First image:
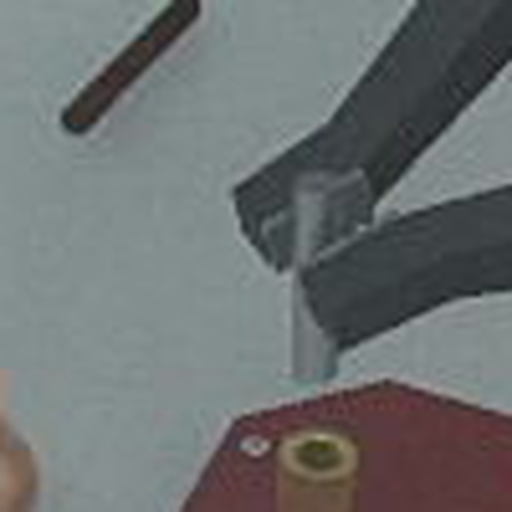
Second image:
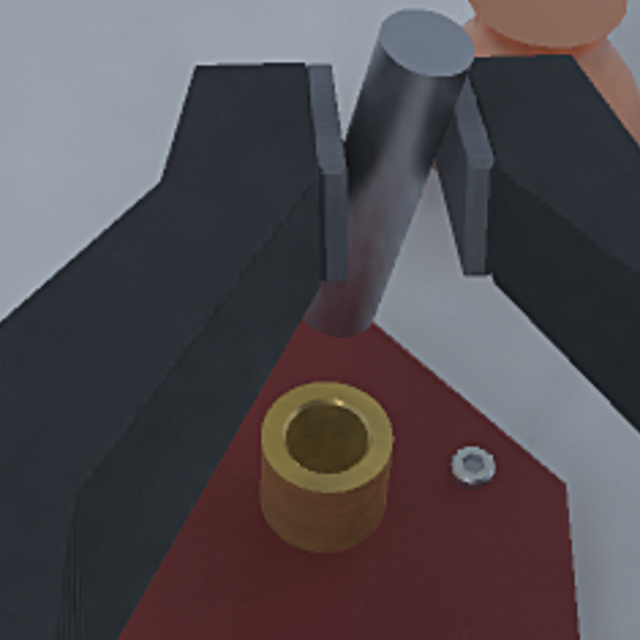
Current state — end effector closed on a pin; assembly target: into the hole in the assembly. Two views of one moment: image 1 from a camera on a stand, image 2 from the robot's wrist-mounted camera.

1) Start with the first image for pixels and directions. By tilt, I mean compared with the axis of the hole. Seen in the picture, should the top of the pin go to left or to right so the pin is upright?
right

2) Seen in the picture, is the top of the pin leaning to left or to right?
left

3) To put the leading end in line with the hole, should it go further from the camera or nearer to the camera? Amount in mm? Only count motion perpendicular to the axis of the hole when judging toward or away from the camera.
Further, 0.9 mm

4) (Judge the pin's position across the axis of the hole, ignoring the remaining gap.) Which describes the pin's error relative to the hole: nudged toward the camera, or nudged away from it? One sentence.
It's nudged toward the camera.

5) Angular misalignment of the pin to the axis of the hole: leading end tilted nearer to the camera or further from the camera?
Nearer

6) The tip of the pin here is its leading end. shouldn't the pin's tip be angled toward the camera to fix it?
no
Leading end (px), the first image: [315, 372]
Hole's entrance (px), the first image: [318, 453]
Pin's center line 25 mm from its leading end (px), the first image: [317, 212]
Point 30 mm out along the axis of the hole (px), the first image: [336, 289]
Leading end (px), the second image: [335, 303]
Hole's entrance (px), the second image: [327, 435]
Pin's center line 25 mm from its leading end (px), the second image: [411, 86]
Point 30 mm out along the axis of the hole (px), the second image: [342, 203]
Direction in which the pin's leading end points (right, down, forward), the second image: [-0.22, 0.68, 0.70]
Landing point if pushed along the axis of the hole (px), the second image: [328, 417]
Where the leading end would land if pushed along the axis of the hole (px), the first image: [306, 456]
